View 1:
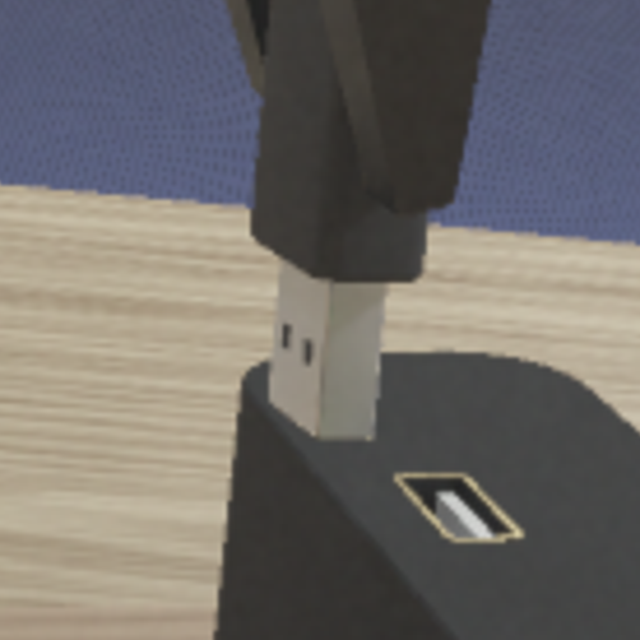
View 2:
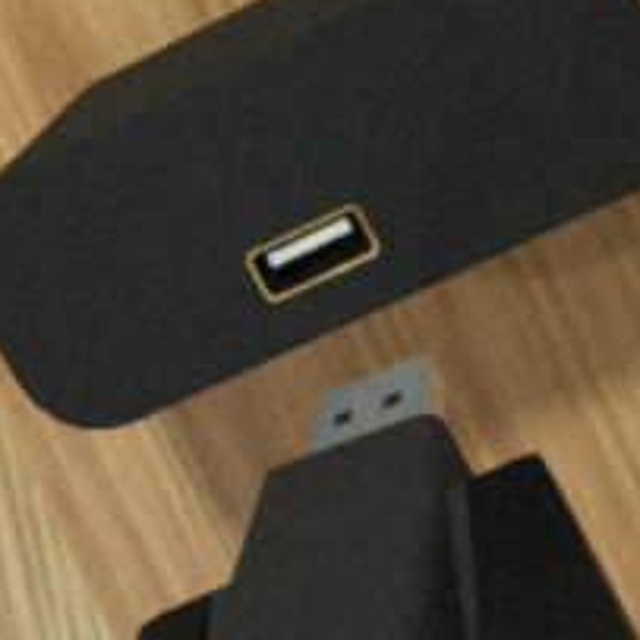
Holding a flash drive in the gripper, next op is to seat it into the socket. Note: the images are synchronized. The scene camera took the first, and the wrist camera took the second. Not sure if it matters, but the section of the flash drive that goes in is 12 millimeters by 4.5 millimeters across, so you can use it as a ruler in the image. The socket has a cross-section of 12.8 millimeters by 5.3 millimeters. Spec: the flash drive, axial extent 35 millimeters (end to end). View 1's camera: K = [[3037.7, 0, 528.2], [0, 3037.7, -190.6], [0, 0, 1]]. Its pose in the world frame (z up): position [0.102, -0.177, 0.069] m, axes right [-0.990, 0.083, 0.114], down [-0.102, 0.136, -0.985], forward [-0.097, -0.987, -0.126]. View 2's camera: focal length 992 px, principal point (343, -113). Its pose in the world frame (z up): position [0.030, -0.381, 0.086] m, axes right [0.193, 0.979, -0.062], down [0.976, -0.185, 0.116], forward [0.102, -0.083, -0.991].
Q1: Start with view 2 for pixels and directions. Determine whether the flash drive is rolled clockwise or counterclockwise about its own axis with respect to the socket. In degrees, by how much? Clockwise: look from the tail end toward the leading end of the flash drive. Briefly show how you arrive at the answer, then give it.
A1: Across its leading end, its midline runs from (333, 410) to (439, 370)
Matched to the socket, that would run from (333, 410) to (439, 370)
So it's rolled about 0°
So: 0 degrees
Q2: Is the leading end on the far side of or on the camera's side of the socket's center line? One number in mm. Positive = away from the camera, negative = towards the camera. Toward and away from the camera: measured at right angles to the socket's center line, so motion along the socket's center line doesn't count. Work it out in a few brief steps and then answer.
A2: View 2: leading end at (385, 390), socket at (312, 253)
View 1: leading end at (319, 420), socket at (456, 506)
Let g be the gap along the axis, d the offset away from view 2's camera, and s the offset to the right in view 2
s ≈ 9.0 mm
In view 2 it looks 11.2 mm out along the axis: 0.46 g + 0.88 d - 0.08 s = 11.2
In view 1 it looks 5.0 mm out along the axis: 0.94 g + 0.07 d - 0.34 s = 5.0
Solving: g = 7.9 mm, d = 9.4 mm
So: 9.4
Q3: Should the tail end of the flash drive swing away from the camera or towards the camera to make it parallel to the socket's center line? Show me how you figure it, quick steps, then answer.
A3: If it were straight, the flash drive would be seen about 34° from end-on
It's seen about 36° from end-on
Its tail end leans 36 - 34 = 2° away from the camera, so its leading end points towards the camera
So: towards
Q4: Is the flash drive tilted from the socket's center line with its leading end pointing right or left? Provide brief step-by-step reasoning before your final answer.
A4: Leading end at (385, 390)
20 mm back along its center line: (354, 551)
If it were straight, that would be at (380, 545)
The difference has a component of 25.2 px left
At about 12.56 px/mm, that's 25.2 / 12.56 = 2.0 mm
Its tail end leans asin(2.0 / 20) = 6° that way, so its leading end points right
So: right
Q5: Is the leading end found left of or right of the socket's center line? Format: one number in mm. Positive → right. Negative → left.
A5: 9.0
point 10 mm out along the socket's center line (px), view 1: (471, 381)
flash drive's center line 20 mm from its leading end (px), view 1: (343, 153)
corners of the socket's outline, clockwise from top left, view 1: (397, 477), (460, 475), (518, 536), (453, 538)
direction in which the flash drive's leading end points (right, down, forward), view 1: [-0.09, 1.00, 0.02]
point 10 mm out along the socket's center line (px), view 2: (302, 303)
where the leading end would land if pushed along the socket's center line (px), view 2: (387, 345)
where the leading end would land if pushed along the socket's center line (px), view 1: (308, 522)
